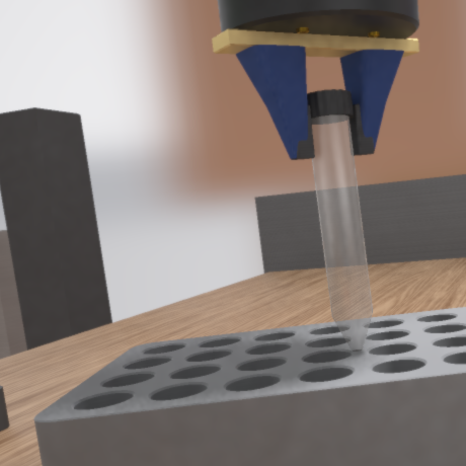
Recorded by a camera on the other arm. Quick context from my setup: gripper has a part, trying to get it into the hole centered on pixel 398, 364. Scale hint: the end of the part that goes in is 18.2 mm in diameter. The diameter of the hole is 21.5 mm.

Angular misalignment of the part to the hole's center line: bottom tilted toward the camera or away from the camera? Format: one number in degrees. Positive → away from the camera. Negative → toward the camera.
-3
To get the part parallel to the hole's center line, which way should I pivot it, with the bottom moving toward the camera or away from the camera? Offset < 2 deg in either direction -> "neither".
Away
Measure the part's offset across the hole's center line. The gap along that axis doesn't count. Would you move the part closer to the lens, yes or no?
Yes
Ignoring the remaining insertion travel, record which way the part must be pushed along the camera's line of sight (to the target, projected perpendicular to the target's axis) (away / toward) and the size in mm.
Toward, 26.6 mm
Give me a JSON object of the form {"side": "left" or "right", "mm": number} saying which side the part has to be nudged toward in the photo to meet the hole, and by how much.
{"side": "right", "mm": 16.6}
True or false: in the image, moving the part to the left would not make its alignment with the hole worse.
False
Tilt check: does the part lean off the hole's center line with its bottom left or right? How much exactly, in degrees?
1 deg right
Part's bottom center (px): (357, 350)
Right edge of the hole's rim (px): (424, 361)
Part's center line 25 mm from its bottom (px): (350, 294)
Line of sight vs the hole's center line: 75 deg
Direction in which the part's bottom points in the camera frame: [0.12, 0.99, 0.06]
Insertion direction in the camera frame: [0.10, 0.99, 0.11]
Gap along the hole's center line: 1.3 mm
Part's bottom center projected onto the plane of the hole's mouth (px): (357, 353)
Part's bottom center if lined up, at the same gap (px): (398, 361)
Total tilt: 3 deg
